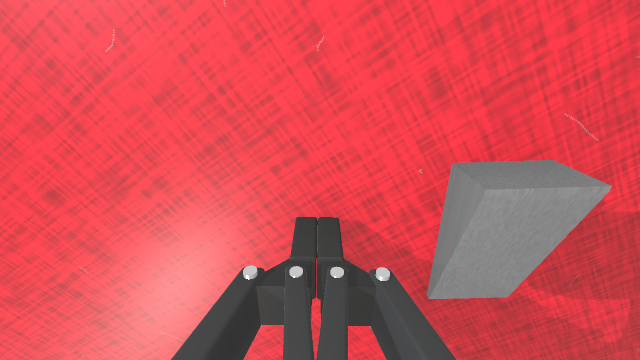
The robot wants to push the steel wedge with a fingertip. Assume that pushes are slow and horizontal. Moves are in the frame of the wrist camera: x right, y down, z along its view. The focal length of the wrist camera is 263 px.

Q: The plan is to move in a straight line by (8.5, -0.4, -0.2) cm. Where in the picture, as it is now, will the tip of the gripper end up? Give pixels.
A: (500, 228)

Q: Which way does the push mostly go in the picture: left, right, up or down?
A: right

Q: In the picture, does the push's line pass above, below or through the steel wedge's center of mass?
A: Through it

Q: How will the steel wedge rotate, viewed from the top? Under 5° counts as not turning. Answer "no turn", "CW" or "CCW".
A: no turn

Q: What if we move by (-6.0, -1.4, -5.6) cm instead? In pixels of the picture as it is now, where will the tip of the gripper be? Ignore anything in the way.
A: (79, 225)

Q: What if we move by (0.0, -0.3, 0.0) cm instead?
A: (317, 229)

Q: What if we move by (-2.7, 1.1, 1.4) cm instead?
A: (265, 250)
